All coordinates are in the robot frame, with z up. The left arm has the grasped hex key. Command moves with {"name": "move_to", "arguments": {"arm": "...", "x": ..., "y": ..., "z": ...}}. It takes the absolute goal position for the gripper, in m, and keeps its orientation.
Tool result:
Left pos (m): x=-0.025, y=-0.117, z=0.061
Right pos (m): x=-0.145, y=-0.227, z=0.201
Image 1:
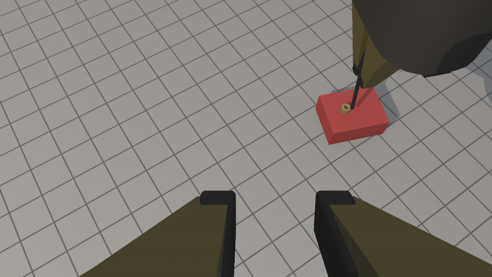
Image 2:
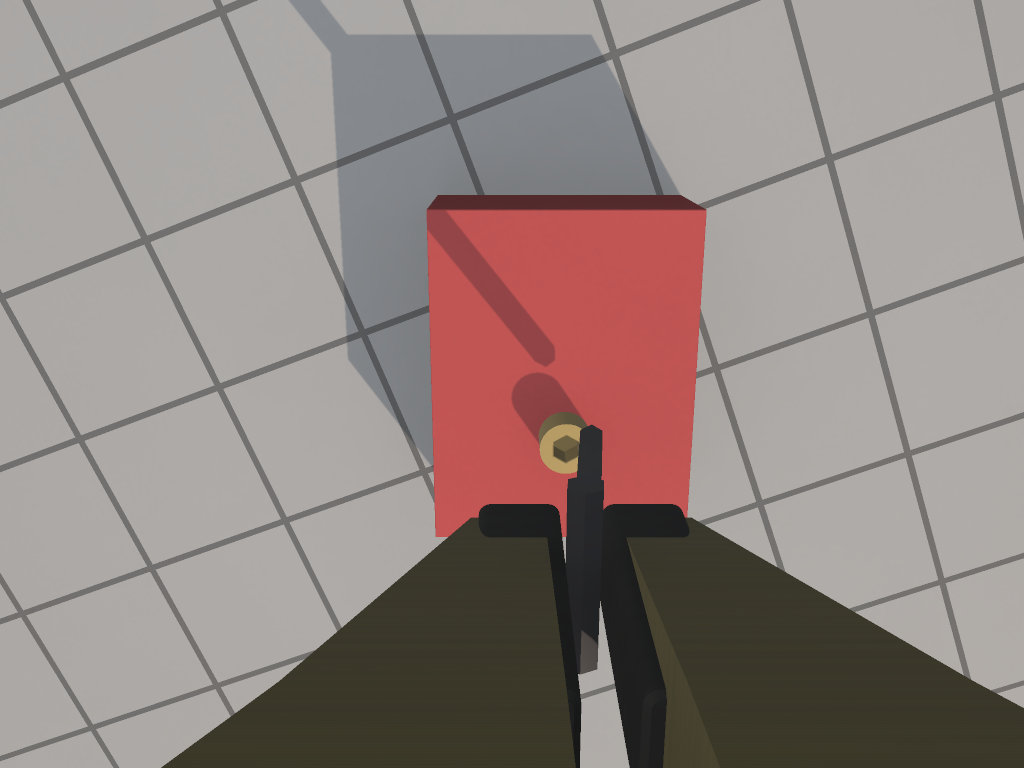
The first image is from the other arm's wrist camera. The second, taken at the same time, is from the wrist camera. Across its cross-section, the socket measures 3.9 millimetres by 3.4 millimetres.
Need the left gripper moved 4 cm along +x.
{"name": "move_to", "arguments": {"arm": "left", "x": 0.015, "y": -0.117, "z": 0.061}}
